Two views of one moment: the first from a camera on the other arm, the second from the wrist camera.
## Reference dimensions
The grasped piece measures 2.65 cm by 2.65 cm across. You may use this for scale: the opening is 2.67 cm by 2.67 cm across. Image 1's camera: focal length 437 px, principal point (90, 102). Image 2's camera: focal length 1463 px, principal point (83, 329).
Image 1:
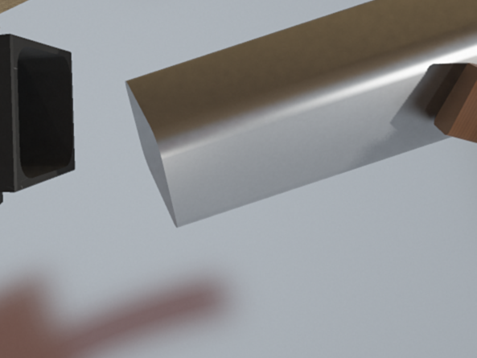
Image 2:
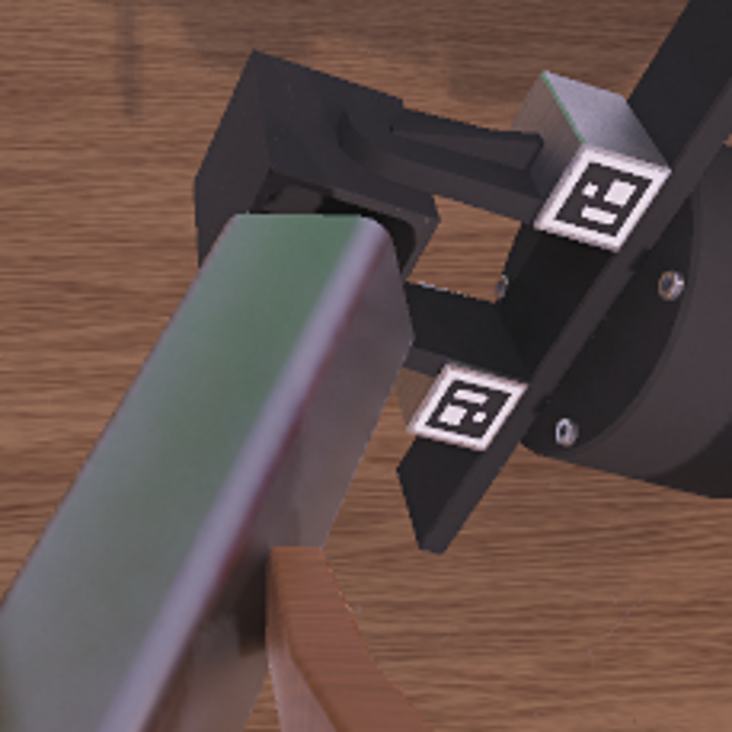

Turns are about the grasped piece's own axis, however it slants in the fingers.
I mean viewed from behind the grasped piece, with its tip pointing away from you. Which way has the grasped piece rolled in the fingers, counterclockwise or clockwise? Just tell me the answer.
Counterclockwise
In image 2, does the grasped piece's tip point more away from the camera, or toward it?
Away
